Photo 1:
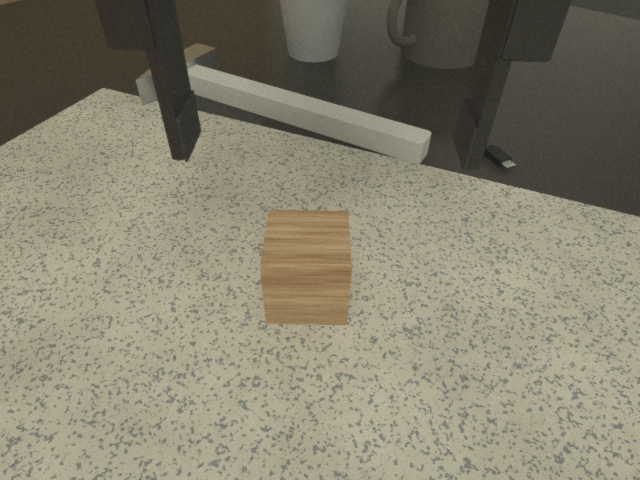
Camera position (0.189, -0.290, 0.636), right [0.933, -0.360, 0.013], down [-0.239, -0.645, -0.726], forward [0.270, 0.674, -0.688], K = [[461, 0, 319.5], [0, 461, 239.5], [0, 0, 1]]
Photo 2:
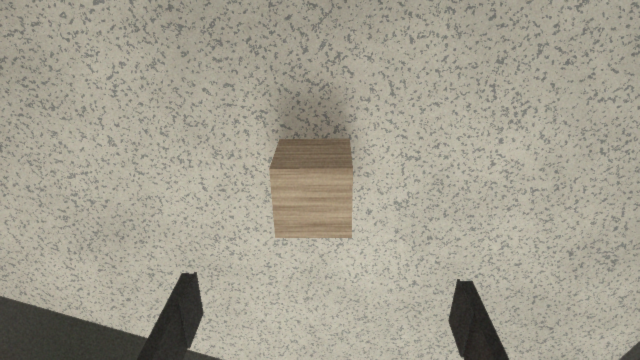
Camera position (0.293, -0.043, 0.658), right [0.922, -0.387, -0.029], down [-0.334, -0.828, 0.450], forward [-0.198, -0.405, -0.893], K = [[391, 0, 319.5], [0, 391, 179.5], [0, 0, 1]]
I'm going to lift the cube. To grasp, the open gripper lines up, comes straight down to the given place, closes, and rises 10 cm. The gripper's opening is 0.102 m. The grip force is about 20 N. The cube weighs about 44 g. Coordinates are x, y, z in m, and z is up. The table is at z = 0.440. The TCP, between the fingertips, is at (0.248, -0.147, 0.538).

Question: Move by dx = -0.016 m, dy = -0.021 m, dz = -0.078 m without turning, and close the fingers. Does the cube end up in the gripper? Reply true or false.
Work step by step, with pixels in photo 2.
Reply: Open fingertips: (234, 235) and (401, 239)
Their height above the table: 0.020 m
Way in: clear.
Between the pads: nothing. They close 0.003 m to the side of it.
Answer: false
